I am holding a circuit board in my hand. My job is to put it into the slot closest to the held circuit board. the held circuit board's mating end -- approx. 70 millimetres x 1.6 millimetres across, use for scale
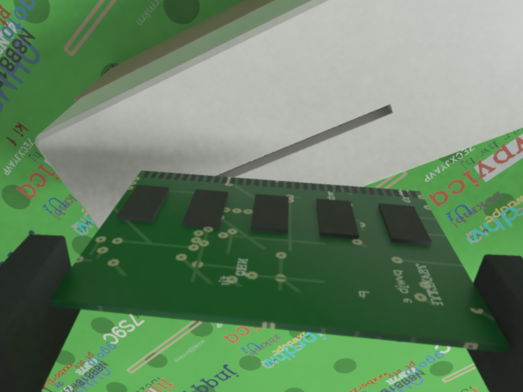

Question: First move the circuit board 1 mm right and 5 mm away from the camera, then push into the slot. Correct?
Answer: Not yet. Tilt the circuit board's tail end 4 deg right and 2 deg away from the camera, pivoting on its leading end. Turn it 27 deg counterclockwise, as seen from its tail end. Then make that move, and guide it straight in.
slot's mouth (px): (278, 154)
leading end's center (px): (276, 182)
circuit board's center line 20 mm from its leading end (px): (274, 225)
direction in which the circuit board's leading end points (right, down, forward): [0.11, -0.47, 0.88]
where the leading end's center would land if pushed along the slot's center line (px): (272, 141)
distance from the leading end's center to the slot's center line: 5 mm
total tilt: 4 deg
